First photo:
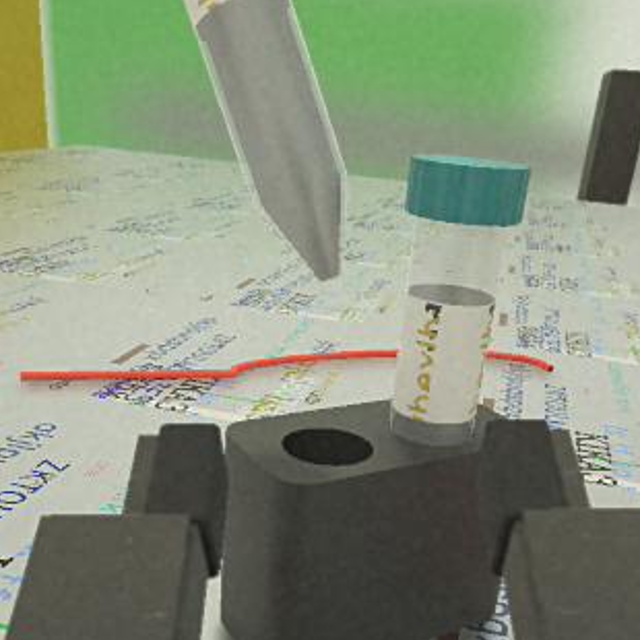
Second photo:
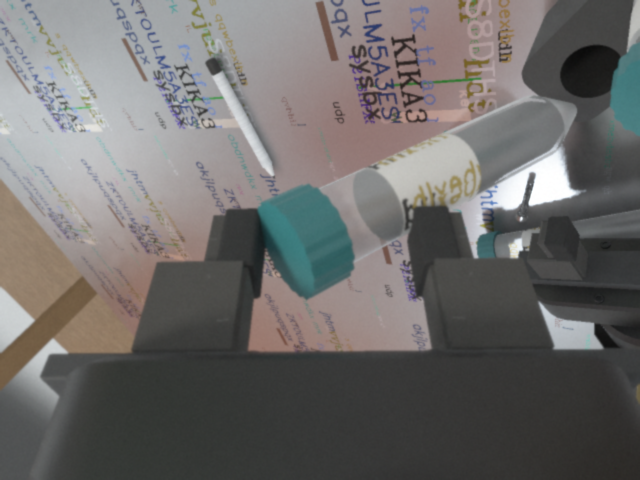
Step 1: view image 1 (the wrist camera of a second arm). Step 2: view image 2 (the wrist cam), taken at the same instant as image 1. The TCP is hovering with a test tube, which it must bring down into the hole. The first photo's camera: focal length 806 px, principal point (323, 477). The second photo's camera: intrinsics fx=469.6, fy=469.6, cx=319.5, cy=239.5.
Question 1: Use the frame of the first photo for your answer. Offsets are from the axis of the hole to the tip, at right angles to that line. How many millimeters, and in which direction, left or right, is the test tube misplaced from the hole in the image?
2.7 mm, left

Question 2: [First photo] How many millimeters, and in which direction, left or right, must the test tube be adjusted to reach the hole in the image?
2.7 mm, right

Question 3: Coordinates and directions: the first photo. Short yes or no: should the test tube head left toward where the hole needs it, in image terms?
No

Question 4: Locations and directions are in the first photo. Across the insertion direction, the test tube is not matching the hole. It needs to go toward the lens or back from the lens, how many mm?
Toward the lens, 5.1 mm.

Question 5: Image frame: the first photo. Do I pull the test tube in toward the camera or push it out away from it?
Pull it in toward the camera, 5.1 mm.

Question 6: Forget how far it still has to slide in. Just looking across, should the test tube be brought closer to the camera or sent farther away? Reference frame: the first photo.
closer

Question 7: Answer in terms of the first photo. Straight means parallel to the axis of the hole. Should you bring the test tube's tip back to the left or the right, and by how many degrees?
The left, 23.9°

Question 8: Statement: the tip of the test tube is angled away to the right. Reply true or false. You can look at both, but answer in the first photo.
true

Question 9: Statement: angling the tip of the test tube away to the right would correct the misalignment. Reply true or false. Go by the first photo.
false

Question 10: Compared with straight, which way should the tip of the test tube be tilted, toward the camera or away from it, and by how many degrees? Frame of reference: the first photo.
Away from the camera, 16.3°

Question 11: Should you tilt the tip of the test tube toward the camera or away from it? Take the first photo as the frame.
away

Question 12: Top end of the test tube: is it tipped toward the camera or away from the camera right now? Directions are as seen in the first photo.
away
